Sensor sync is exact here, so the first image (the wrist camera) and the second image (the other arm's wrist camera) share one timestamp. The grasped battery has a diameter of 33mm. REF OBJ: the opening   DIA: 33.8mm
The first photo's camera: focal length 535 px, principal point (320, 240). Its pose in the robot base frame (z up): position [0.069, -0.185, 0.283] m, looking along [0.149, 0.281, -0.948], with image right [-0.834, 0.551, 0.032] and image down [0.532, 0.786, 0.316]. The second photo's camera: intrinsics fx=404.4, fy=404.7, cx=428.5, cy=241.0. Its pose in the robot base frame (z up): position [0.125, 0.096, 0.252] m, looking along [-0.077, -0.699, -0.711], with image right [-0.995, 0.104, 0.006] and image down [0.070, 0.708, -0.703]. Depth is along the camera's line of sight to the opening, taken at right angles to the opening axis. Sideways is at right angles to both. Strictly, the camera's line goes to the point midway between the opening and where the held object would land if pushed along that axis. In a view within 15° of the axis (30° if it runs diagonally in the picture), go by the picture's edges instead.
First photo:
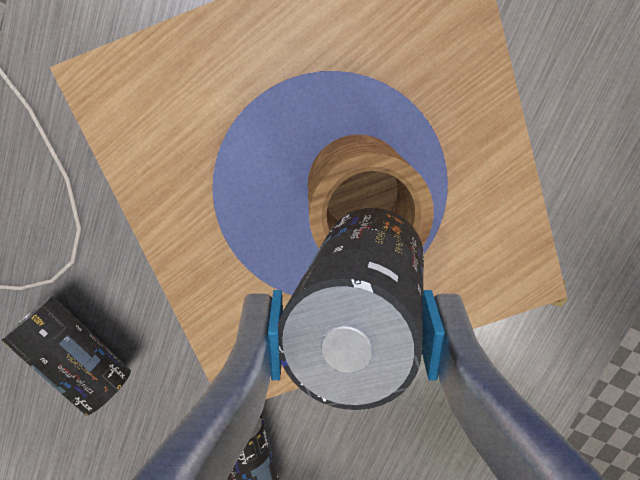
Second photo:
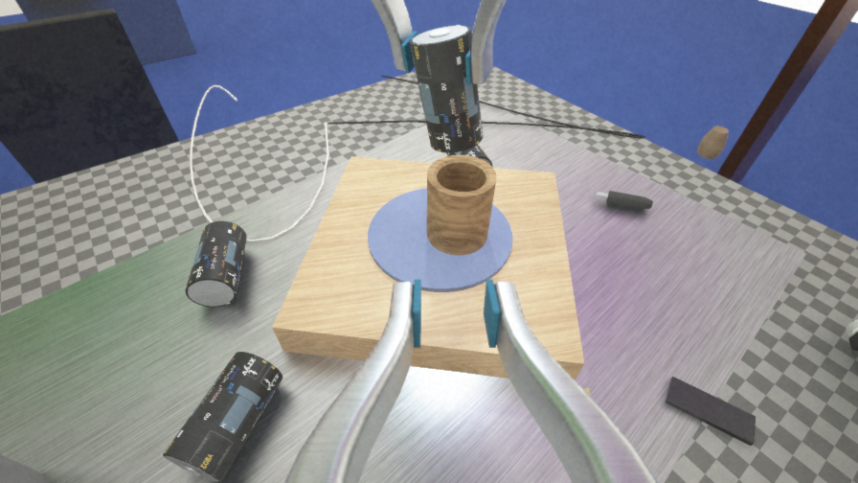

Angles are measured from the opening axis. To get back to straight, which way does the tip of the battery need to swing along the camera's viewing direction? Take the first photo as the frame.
Toward the camera

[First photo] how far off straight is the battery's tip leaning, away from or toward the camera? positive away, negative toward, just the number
+5°

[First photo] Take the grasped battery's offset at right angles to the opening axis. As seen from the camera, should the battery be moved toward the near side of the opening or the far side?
near

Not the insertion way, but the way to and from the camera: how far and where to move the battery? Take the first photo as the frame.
3.9 mm closer to the camera

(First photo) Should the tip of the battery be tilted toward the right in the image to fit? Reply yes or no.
no

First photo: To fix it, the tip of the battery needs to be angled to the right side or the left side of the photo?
It needs to be angled to the left side.
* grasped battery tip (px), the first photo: (373, 255)
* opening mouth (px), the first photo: (371, 216)
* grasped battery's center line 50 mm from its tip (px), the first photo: (353, 325)
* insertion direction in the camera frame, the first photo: [-0.03, -0.32, 0.95]
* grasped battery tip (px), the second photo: (456, 140)
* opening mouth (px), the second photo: (461, 174)
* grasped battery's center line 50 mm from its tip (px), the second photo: (443, 56)
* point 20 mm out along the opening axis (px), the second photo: (463, 148)
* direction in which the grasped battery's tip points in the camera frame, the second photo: [0.19, 0.76, 0.62]
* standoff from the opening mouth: 28.3 mm
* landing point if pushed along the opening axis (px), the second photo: (454, 177)
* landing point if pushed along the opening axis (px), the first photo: (363, 230)

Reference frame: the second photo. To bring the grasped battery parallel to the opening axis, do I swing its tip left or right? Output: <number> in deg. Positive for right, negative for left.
-12

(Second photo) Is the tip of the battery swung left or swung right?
It's swung right.
